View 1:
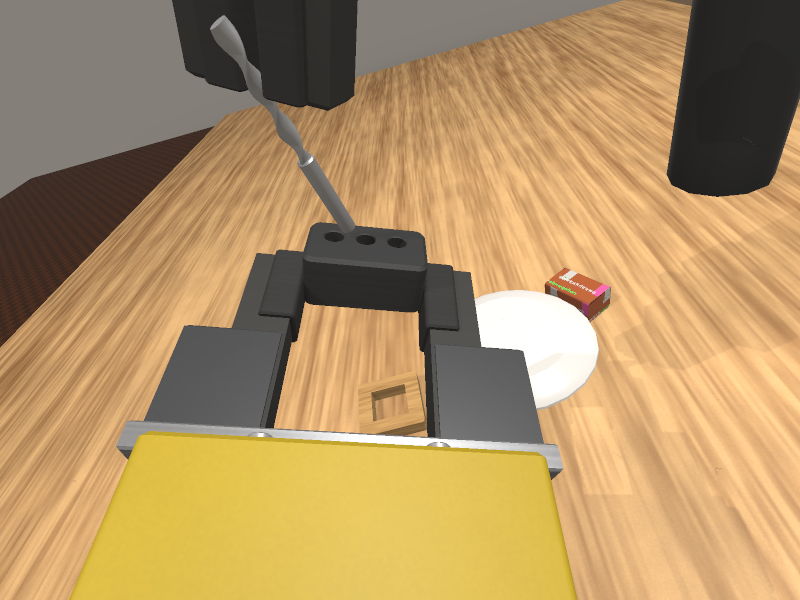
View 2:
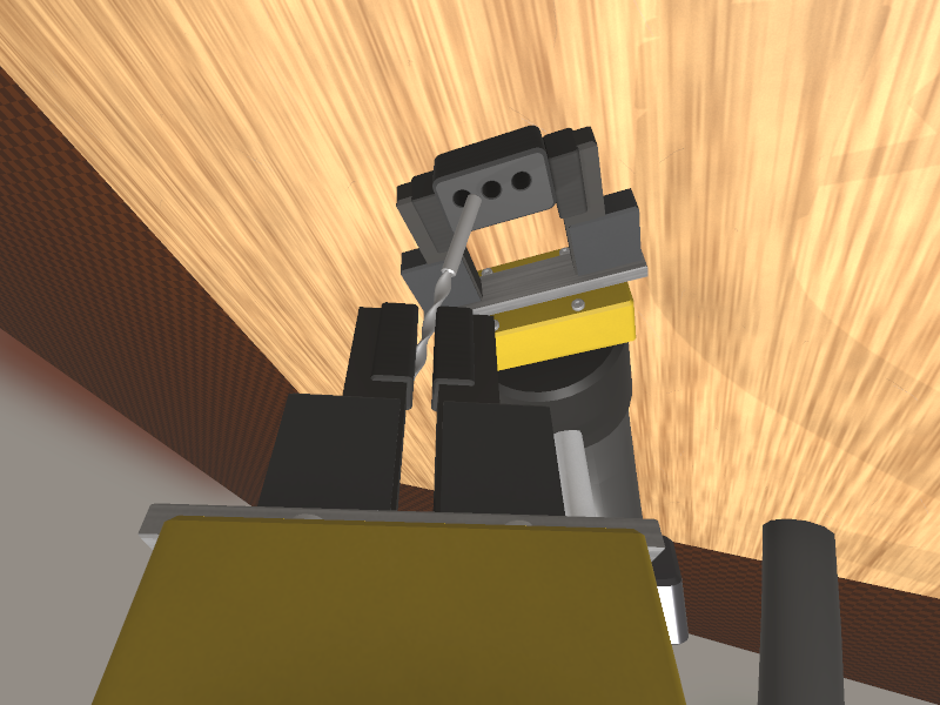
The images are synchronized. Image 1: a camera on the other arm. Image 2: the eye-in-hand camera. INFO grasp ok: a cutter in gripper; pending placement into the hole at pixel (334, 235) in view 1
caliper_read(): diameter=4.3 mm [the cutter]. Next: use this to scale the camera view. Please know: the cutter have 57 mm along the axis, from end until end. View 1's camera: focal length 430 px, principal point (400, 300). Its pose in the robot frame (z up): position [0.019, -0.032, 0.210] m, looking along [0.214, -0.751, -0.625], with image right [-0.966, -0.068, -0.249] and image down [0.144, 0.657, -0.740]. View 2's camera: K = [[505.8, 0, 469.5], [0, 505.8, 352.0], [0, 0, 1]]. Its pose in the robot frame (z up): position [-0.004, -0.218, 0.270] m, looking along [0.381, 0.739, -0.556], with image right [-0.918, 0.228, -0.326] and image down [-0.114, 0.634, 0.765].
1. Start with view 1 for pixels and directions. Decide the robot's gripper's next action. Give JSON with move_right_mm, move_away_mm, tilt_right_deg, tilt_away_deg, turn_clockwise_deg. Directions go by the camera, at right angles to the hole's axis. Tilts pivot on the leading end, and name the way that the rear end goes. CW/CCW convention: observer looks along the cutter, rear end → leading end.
{"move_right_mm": -4.1, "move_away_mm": -0.4, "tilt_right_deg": 26, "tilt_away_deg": 18, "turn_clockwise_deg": 0}
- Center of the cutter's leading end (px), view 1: (348, 228)
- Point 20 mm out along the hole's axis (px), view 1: (336, 169)
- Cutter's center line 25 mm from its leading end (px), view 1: (306, 161)
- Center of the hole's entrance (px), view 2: (462, 198)
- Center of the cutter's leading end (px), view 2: (474, 197)
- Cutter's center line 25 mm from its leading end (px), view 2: (449, 271)
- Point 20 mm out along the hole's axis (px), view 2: (463, 237)
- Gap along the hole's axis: 3 mm
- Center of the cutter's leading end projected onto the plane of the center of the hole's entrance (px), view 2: (474, 193)
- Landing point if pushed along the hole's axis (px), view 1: (348, 236)
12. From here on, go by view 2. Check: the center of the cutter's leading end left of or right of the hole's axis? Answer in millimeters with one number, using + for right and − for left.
4
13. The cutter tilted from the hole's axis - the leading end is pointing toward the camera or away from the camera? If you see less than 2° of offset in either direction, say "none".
Toward
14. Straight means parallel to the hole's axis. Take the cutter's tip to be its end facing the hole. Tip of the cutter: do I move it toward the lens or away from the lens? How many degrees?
Away from the lens, 25°
